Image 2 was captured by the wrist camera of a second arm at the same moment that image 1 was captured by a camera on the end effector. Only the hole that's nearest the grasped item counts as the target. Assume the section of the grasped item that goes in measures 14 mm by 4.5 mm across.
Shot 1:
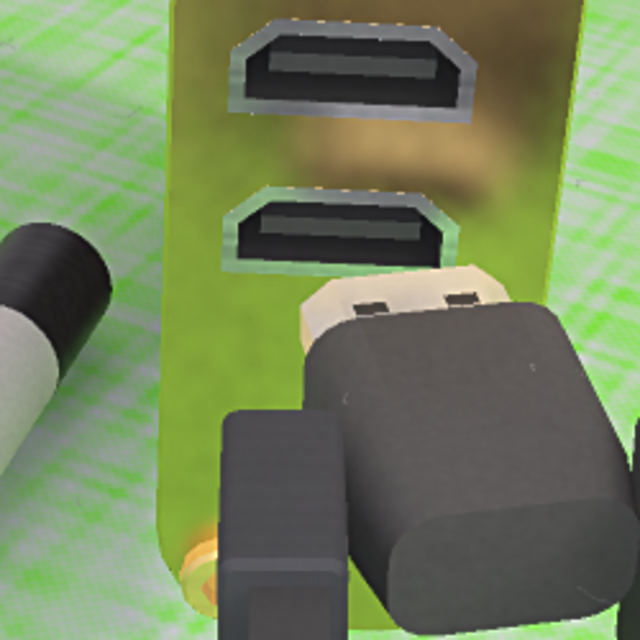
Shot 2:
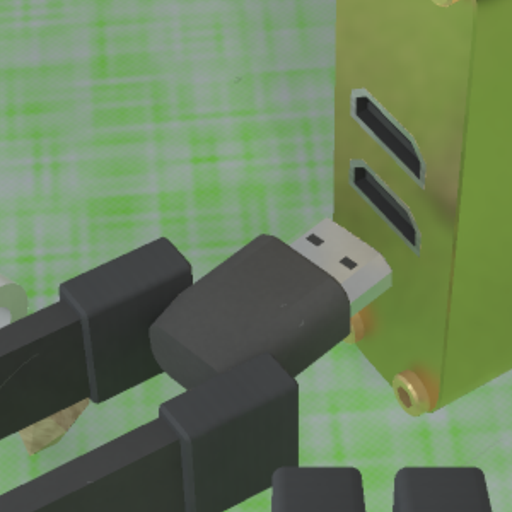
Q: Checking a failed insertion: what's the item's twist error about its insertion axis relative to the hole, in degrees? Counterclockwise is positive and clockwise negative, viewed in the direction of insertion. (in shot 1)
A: 3.0°
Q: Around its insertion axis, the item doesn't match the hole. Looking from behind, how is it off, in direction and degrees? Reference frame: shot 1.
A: Counter-clockwise by 3.0°
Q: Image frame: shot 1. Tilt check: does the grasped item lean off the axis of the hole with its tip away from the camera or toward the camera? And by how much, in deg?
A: Toward, 1.3 degrees
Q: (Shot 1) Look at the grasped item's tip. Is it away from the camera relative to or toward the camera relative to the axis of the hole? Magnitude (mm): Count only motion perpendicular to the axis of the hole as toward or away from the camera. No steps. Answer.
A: Away, 0.8 mm
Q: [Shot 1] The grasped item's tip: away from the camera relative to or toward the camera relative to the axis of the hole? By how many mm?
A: Away, 0.8 mm
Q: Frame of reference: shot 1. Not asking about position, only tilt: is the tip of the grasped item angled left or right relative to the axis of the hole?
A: Left
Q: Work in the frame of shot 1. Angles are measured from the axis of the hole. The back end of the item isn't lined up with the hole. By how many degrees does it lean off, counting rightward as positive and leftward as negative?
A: +10.8°
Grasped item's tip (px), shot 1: (401, 298)
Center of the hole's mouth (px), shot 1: (340, 233)
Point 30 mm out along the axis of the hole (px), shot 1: (348, 487)
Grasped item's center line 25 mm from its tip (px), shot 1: (493, 519)
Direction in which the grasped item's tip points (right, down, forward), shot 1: [-0.19, -0.61, 0.77]
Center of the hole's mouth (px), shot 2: (384, 202)
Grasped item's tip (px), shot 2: (355, 246)
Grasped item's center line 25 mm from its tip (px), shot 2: (217, 350)
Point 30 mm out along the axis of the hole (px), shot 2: (195, 298)
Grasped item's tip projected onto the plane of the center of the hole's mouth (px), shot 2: (402, 222)
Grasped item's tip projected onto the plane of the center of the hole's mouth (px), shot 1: (397, 240)
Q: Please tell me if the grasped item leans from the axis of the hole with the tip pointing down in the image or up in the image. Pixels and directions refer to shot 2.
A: Up
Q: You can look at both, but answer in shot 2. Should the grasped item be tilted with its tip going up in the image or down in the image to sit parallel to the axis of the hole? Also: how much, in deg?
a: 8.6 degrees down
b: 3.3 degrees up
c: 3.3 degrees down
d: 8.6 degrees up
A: a
